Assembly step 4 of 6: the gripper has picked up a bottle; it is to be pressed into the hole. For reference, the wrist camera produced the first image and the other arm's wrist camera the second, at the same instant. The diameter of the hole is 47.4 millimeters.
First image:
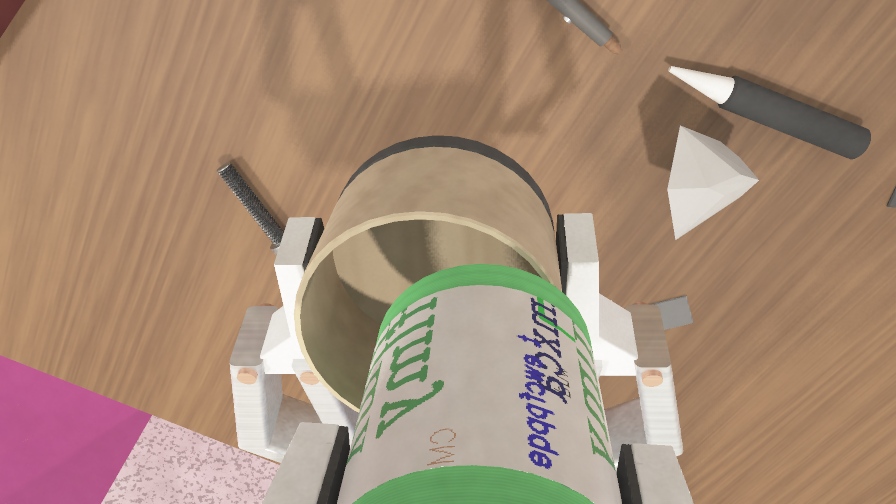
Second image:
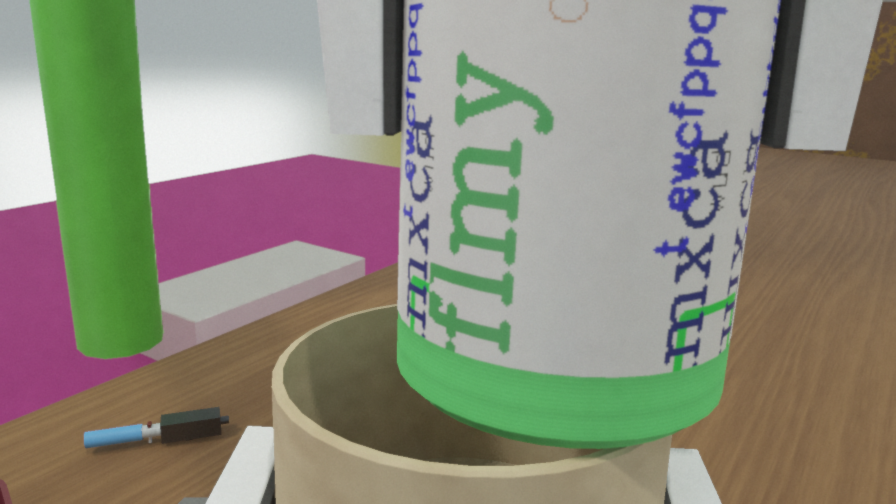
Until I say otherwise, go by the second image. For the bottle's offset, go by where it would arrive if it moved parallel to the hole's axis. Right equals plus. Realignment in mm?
-10.2 mm
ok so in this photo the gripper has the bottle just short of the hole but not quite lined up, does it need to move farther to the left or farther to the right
farther to the left
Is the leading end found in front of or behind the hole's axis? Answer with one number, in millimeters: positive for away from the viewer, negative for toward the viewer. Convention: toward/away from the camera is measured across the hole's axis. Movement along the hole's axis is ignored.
-2.4
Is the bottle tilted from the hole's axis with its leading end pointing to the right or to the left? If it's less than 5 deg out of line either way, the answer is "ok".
ok
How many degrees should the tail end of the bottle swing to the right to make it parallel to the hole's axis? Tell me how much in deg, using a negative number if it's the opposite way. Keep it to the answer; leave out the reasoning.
-1
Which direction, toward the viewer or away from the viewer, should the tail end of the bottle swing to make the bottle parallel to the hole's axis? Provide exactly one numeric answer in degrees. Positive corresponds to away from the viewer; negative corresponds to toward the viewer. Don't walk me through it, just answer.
0
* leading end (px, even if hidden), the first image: [483, 348]
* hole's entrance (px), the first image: [428, 334]
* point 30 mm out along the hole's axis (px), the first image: [409, 458]
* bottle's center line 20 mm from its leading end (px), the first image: [481, 426]
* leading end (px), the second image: [553, 374]
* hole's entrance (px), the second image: [472, 363]
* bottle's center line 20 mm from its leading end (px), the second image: [566, 215]
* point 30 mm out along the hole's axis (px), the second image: [482, 126]
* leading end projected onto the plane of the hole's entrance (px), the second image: [553, 376]
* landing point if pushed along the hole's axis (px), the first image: [483, 347]
